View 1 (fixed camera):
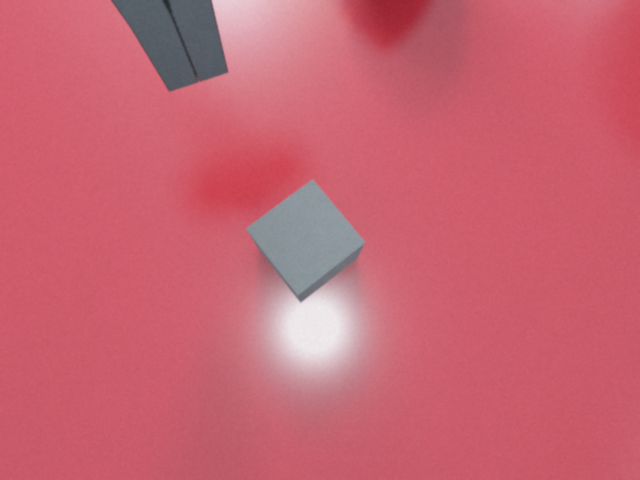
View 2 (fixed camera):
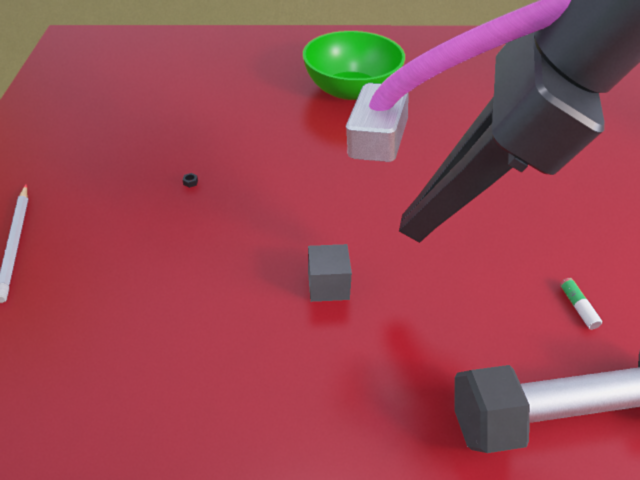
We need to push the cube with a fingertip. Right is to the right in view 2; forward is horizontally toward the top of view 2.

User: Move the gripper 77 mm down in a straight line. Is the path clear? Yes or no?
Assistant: No
